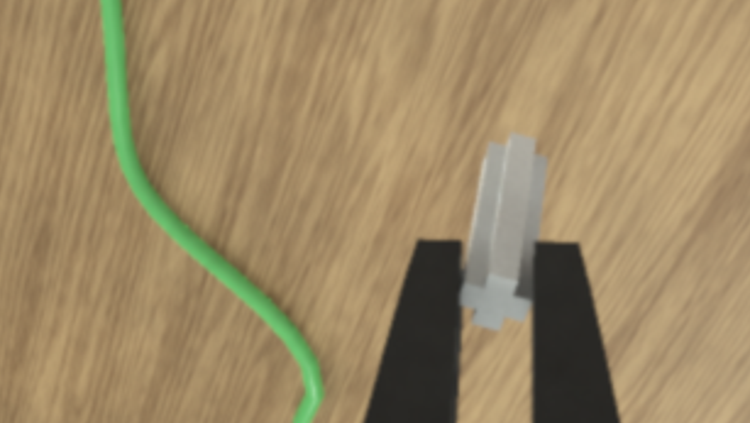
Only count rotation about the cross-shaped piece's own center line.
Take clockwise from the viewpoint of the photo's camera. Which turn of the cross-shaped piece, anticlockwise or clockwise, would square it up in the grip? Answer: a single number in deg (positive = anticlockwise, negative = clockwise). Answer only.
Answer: 14.7
